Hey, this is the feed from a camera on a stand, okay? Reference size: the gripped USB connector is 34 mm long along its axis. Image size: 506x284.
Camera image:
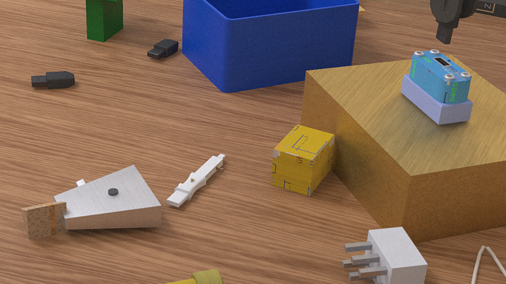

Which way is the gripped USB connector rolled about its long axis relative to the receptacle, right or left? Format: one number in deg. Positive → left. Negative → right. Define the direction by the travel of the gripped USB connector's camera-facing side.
2
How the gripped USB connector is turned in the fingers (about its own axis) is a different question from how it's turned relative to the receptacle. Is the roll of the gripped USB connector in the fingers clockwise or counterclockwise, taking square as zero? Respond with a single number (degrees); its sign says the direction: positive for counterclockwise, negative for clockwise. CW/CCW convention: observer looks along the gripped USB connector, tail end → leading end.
-17
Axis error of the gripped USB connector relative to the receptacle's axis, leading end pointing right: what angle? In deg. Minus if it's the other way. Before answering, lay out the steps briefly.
Leading end at (442,41)
10 mm back along its center line: (445,27)
If it were straight, that would be at (445,27)
The difference has a component of 0.5 px right
At about 1.51 px/mm, that's 0.5 / 1.51 = 0.3 mm
Its tail end leans asin(0.3 / 10) = 2° that way, so its leading end points left
Final answer: -2
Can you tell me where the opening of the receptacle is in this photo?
(442,61)
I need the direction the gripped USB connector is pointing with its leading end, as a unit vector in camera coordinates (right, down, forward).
[-0.10, 0.87, 0.48]
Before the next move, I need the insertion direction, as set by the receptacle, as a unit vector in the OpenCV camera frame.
[-0.06, 0.87, 0.49]
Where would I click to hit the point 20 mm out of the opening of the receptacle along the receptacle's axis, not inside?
(447,34)
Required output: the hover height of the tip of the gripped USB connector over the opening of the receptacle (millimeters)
13.9 mm
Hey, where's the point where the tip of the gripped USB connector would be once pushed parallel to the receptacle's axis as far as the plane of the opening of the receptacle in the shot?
(439,59)
